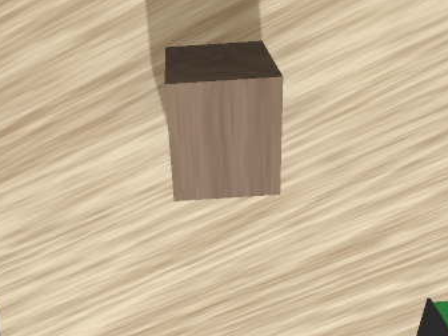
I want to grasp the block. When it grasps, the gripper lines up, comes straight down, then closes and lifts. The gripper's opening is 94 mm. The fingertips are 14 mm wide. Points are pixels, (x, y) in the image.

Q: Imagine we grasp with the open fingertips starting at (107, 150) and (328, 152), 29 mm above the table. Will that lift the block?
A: Yes.
